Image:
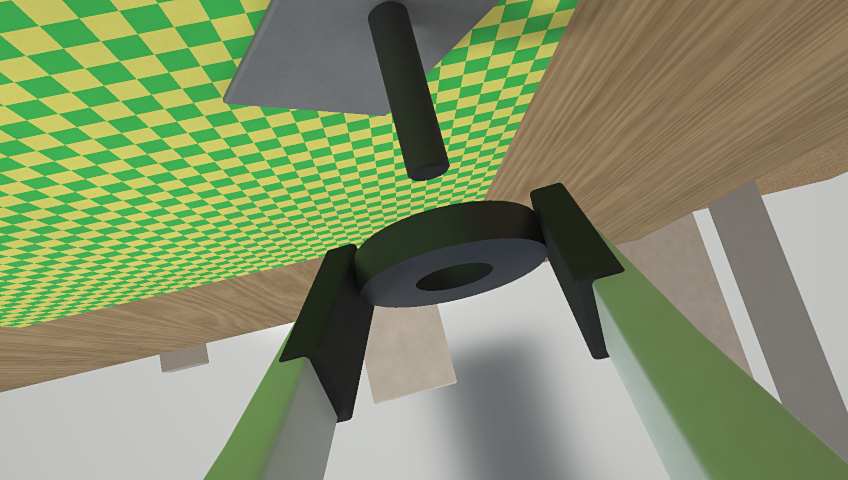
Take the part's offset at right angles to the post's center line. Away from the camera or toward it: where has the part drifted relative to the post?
Toward it

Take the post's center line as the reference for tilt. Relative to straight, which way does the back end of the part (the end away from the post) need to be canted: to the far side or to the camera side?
Far side
